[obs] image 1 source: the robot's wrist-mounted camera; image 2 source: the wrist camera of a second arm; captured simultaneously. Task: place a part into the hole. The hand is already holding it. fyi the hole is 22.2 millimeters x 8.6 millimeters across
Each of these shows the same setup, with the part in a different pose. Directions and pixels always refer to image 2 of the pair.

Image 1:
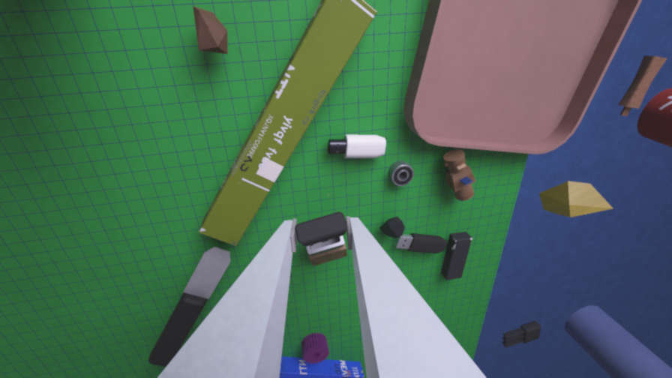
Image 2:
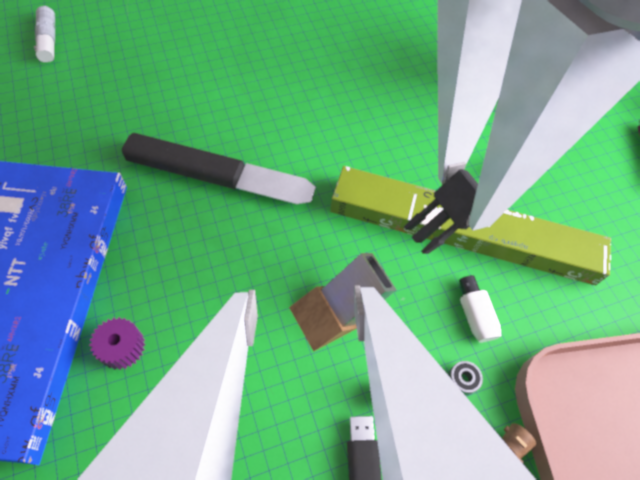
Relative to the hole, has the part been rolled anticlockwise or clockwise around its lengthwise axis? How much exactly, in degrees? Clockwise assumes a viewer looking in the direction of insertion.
0°
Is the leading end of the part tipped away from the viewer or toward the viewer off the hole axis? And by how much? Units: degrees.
0°
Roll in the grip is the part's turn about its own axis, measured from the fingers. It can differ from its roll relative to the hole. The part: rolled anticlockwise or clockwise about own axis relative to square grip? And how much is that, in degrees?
anticlockwise, 14°
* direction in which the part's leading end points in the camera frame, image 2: [-0.63, 0.62, 0.46]

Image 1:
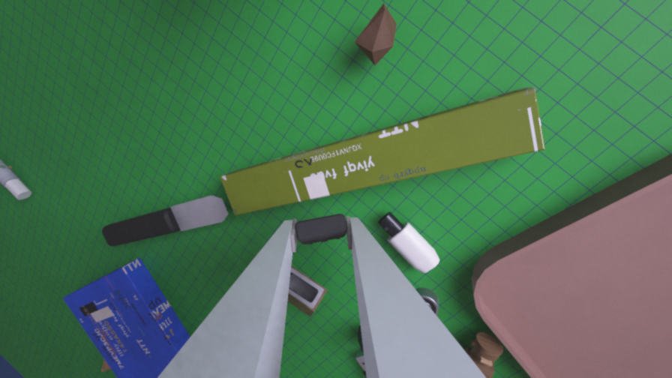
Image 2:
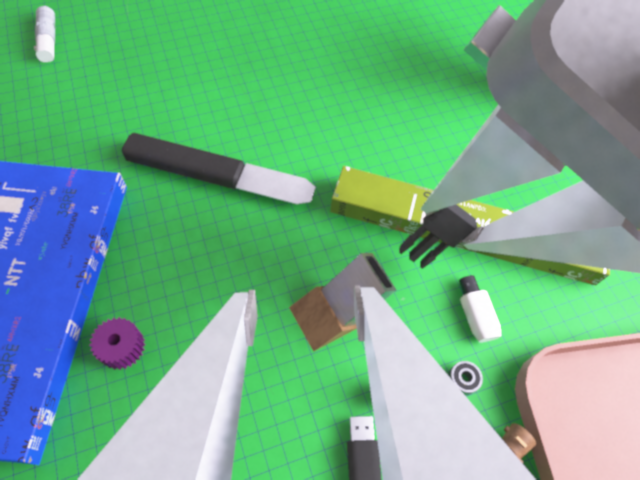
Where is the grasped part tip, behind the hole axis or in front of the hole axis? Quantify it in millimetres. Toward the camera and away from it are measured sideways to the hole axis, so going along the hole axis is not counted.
behind, 32 mm
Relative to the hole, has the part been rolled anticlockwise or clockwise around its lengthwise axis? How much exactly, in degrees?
anticlockwise, 43°
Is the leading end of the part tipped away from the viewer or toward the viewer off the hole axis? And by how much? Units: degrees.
away, 6°
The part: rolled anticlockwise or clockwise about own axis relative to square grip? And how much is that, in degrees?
anticlockwise, 8°
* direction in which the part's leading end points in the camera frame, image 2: [-0.57, 0.62, 0.55]

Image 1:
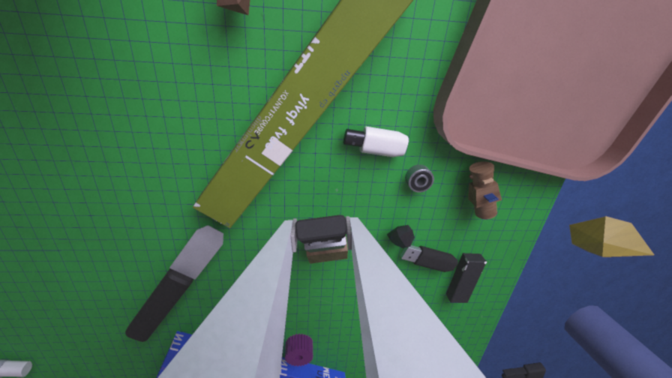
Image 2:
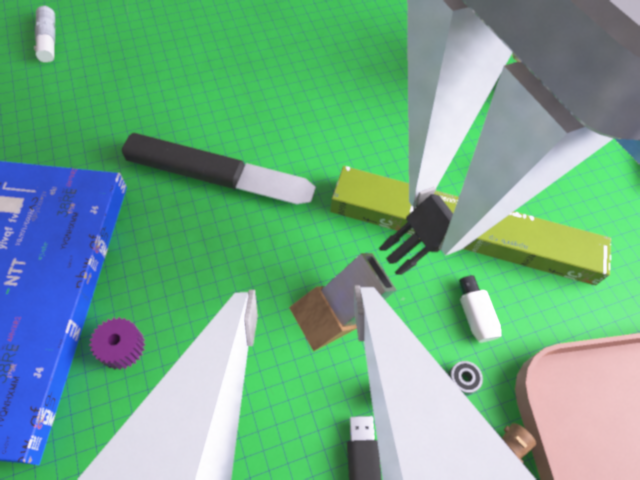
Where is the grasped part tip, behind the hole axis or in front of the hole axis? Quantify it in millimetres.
0 mm
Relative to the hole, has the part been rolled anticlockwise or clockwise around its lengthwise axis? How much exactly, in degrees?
0°
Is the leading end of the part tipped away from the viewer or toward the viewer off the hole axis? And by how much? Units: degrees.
0°
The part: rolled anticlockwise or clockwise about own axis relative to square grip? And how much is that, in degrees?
anticlockwise, 5°
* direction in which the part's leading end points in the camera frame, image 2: [-0.63, 0.62, 0.47]

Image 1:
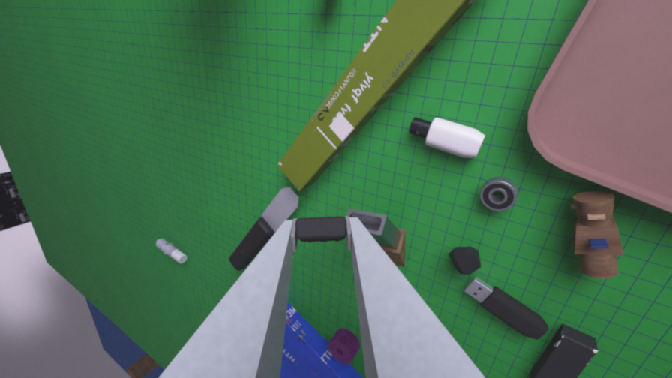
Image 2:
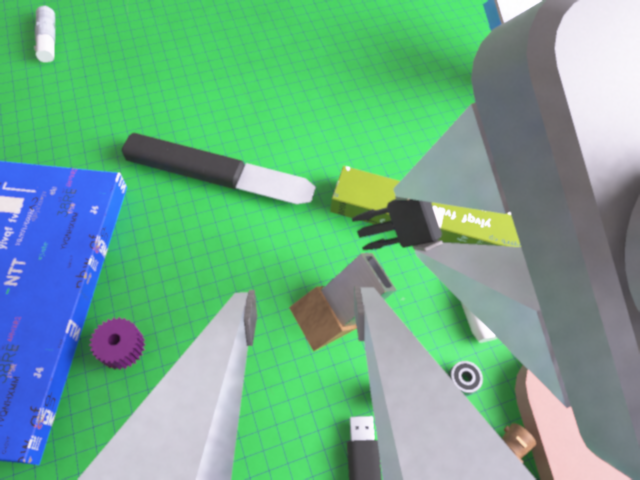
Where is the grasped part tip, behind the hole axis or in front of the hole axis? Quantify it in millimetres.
in front, 9 mm
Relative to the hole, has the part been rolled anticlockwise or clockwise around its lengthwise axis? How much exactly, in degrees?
anticlockwise, 20°
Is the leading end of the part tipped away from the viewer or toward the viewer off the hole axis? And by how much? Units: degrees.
away, 14°
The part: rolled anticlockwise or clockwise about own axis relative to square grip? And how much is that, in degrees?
0°
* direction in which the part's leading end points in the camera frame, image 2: [-0.75, 0.18, 0.64]

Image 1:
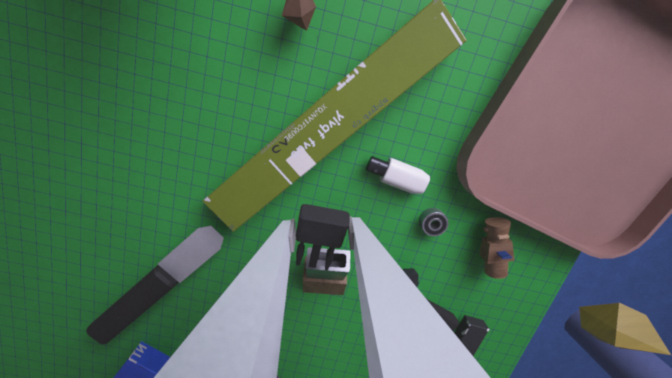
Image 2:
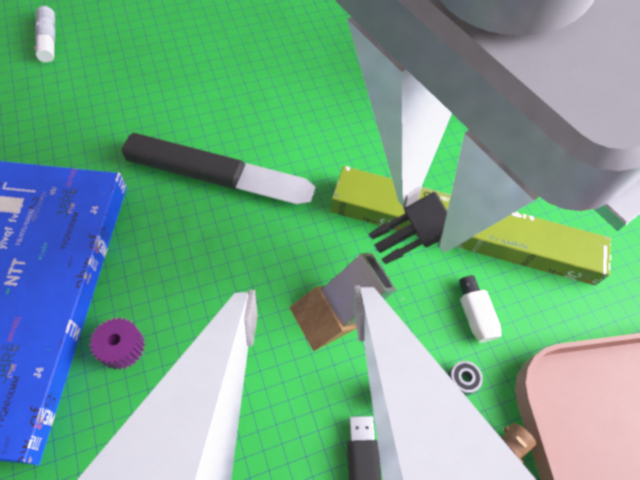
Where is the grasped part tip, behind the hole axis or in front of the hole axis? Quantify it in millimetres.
in front, 1 mm
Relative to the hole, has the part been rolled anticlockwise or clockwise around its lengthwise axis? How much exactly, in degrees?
clockwise, 3°
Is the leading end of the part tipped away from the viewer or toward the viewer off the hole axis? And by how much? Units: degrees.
toward, 19°
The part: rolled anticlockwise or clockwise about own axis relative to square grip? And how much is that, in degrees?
clockwise, 6°
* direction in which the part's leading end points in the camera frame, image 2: [-0.86, 0.49, 0.18]

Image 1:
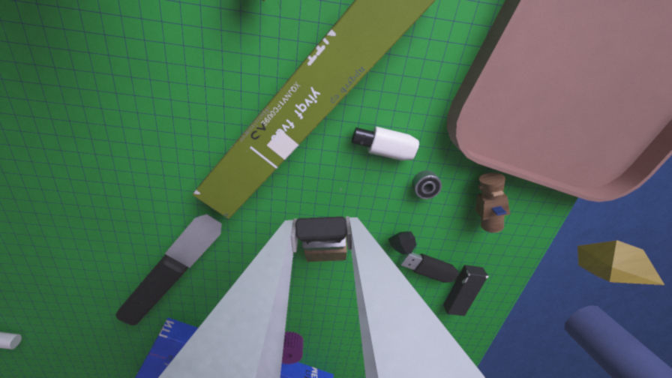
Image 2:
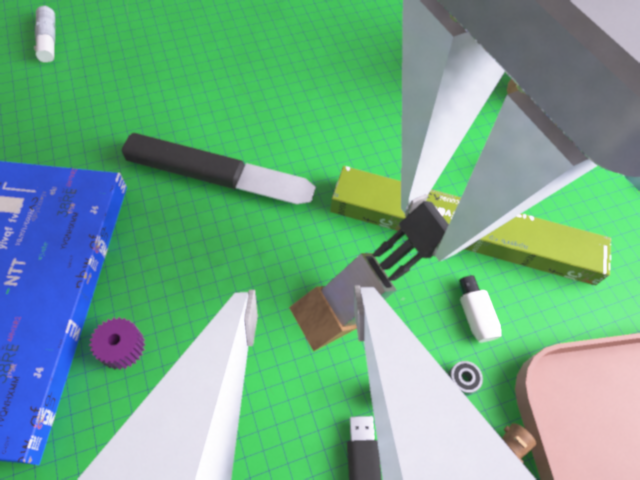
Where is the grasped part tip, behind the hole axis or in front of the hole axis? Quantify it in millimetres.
0 mm
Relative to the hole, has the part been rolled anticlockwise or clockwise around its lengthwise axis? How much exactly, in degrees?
0°
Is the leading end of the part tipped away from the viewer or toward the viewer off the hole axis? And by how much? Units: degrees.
0°
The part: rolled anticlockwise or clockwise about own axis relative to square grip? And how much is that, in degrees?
0°
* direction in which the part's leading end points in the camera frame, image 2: [-0.63, 0.62, 0.46]
